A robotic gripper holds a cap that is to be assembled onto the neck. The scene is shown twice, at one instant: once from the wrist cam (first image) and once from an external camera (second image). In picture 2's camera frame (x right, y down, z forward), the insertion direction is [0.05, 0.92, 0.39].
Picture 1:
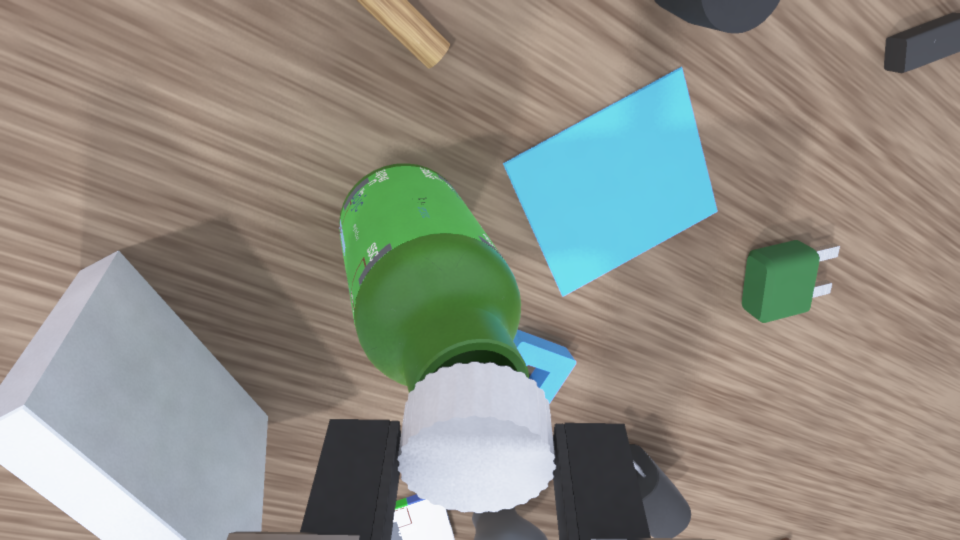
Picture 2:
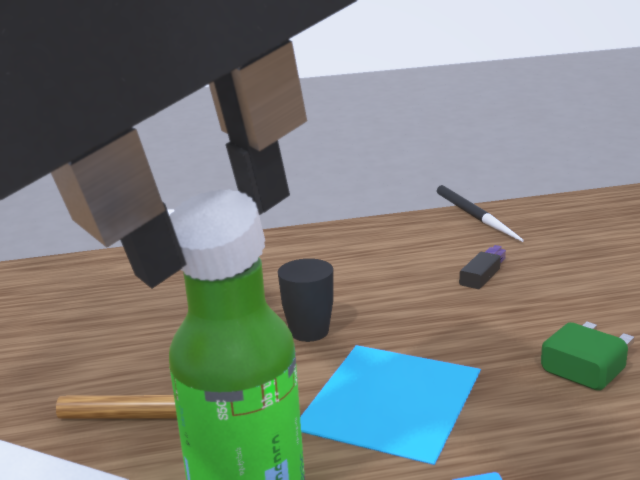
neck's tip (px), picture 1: (472, 391)
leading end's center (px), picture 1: (477, 413)
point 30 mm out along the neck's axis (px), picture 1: (508, 478)
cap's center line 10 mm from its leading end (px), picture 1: (476, 447)
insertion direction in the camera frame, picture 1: [-0.26, -0.44, 0.86]
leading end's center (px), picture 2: (220, 248)
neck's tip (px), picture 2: (222, 264)
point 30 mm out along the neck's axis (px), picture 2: (214, 193)
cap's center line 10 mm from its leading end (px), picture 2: (214, 229)
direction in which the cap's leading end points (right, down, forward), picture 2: [0.15, 0.75, 0.65]
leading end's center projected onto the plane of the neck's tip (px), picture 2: (222, 265)
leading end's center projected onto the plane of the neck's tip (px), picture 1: (470, 395)

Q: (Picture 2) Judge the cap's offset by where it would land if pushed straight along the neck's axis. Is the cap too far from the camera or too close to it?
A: Too close to the camera, by 1.2 mm.

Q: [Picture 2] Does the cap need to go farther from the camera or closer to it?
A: Farther from the camera, by 1.2 mm.

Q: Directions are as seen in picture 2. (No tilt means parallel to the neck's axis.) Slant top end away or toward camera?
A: away

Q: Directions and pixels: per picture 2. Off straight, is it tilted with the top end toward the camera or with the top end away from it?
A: Top toward

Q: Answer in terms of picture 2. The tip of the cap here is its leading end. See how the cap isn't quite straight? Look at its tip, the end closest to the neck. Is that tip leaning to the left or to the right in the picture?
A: Right

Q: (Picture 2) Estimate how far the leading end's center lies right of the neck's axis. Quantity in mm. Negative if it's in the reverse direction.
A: 0.0

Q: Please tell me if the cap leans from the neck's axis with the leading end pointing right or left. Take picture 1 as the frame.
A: right

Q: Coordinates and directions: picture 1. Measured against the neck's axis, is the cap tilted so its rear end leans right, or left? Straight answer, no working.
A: left
